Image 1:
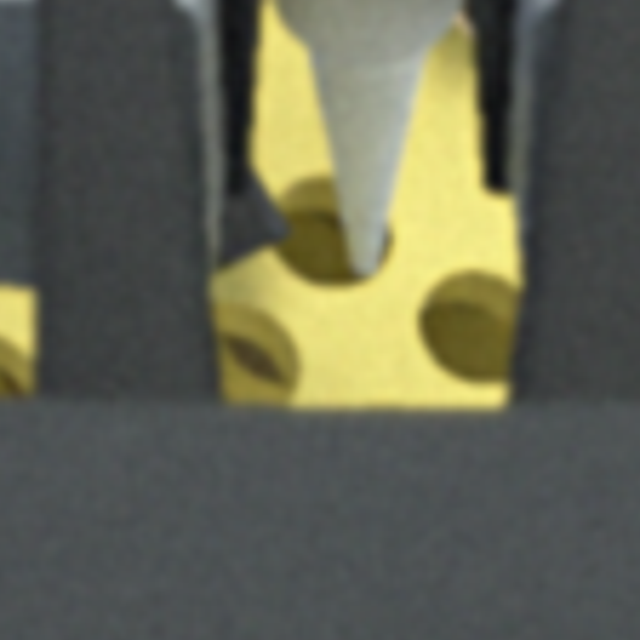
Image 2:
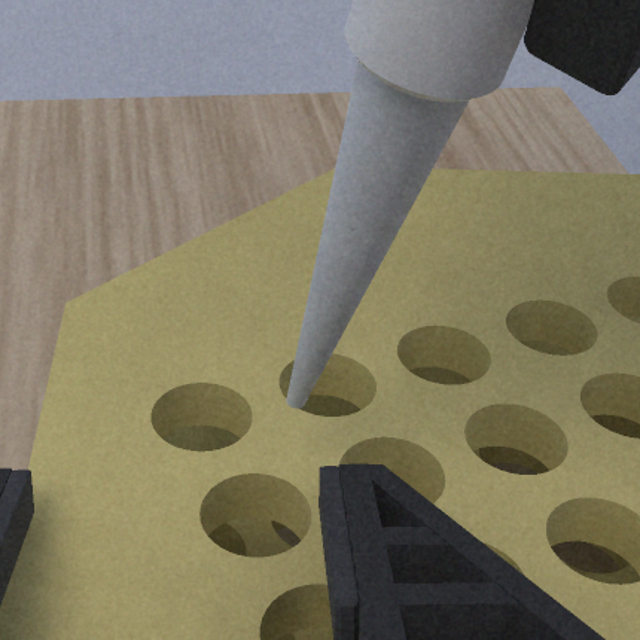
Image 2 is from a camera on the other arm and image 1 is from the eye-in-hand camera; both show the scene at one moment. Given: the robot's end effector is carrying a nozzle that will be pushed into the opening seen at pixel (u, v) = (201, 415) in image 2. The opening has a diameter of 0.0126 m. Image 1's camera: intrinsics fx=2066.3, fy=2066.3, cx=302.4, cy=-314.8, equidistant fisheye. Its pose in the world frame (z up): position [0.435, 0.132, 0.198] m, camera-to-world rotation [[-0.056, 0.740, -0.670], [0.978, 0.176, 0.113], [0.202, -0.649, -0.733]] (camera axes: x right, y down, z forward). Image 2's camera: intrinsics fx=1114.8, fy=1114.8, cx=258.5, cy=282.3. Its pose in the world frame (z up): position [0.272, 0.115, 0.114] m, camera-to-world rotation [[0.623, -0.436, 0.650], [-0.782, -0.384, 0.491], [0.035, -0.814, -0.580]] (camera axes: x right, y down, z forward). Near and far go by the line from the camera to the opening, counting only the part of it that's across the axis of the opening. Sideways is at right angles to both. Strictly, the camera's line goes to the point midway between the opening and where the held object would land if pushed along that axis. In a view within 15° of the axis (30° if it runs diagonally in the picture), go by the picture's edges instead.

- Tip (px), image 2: x=295, y=401
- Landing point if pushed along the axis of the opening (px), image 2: x=290, y=467

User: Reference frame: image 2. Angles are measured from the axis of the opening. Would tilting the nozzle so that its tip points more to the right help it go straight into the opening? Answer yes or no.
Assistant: yes
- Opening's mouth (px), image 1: x=480, y=327
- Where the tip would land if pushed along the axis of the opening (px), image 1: x=340, y=310

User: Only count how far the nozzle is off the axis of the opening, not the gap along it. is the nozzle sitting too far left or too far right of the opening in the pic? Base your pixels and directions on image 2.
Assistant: too far right

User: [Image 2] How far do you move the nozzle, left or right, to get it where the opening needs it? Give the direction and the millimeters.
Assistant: 11 mm left

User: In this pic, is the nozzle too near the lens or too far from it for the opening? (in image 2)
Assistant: Too near

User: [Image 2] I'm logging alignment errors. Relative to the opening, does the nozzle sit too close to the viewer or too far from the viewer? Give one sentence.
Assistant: It sits too close to the viewer.
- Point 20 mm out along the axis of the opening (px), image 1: x=541, y=238
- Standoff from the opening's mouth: 10 mm
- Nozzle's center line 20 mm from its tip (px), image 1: x=366, y=161
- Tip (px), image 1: x=365, y=265
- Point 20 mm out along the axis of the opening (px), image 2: x=202, y=284

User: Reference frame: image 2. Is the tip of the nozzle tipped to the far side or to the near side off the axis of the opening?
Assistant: Far side

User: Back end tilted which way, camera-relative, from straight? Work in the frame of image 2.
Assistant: Toward the camera.
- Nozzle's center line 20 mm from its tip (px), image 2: x=342, y=274
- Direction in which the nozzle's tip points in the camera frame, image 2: [-0.21, 0.71, 0.67]
